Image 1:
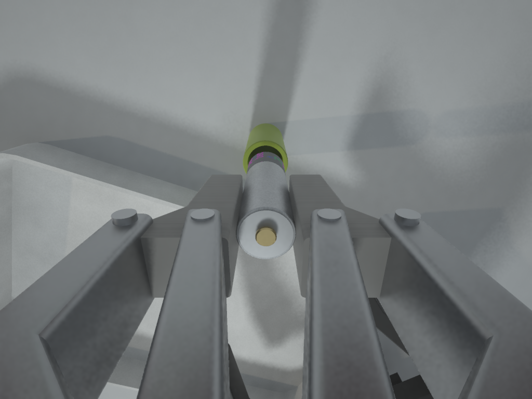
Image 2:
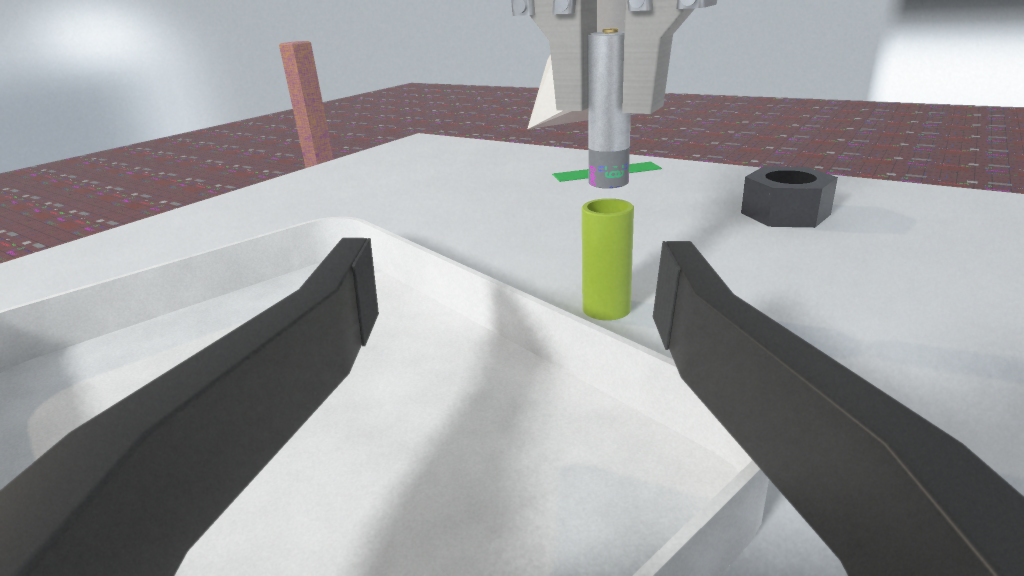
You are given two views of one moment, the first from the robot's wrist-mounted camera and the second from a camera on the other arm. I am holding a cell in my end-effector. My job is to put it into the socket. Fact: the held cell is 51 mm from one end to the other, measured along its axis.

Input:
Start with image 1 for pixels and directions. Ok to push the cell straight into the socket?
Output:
Yes. It's lined up and straight, so slide it straight in.
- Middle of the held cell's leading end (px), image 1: (266,169)
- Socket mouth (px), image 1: (265,163)
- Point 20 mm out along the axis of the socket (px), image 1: (265,179)
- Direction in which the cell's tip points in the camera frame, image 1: [0.00, -0.40, 0.92]
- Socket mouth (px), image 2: (607,206)
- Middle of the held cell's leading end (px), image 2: (608,183)
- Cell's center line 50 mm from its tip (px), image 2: (610,32)
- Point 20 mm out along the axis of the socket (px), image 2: (608,152)
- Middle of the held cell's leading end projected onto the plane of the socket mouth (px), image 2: (608,206)
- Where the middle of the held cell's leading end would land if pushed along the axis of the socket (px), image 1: (266,162)
